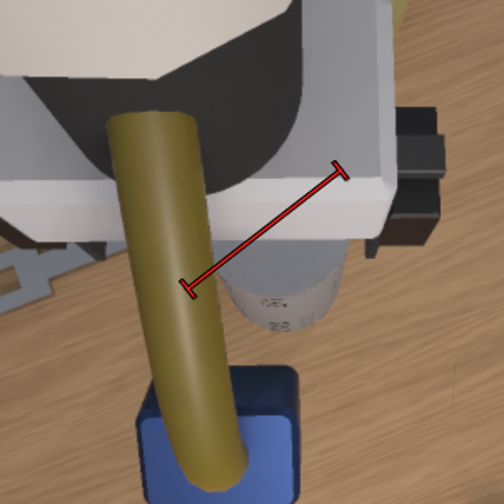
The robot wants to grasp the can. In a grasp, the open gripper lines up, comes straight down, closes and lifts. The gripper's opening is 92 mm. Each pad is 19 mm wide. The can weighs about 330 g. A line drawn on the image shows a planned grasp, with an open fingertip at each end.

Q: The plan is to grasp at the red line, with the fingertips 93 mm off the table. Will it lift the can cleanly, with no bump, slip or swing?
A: Yes
